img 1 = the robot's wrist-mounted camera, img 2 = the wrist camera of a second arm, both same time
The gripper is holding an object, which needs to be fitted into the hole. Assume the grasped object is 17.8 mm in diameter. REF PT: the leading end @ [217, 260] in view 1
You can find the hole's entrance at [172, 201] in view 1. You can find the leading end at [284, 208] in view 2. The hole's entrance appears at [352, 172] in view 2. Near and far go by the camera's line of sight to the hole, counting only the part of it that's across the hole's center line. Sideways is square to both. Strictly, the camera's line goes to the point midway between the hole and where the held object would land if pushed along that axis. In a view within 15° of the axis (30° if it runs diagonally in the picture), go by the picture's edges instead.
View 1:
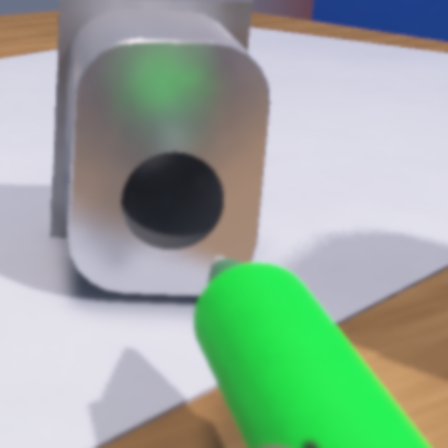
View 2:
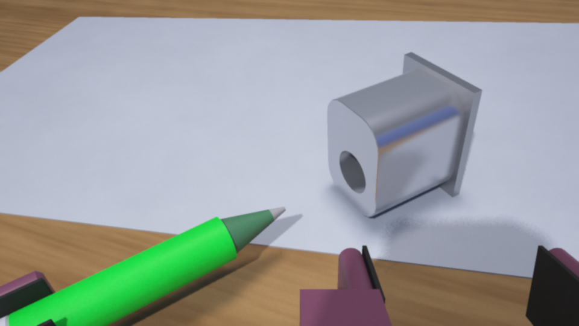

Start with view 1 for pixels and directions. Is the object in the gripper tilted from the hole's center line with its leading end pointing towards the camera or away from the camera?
towards
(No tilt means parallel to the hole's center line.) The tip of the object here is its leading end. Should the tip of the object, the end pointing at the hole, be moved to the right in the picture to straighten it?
Yes
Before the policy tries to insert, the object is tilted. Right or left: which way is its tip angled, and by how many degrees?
Left, 3 degrees
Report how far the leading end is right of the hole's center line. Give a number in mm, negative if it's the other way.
+3.4
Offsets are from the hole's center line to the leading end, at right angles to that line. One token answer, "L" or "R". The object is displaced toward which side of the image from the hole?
R
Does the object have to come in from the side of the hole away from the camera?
Yes
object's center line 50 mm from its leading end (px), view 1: [294, 385]
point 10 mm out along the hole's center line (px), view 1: [178, 216]
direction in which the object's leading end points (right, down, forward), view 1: [0.00, -0.30, 0.95]
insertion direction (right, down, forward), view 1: [0.06, -0.30, 0.95]
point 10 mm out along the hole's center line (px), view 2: [332, 180]
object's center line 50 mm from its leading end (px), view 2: [168, 265]
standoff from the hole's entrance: 35.6 mm
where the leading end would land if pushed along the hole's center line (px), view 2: [357, 176]
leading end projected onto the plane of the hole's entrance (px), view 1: [192, 202]
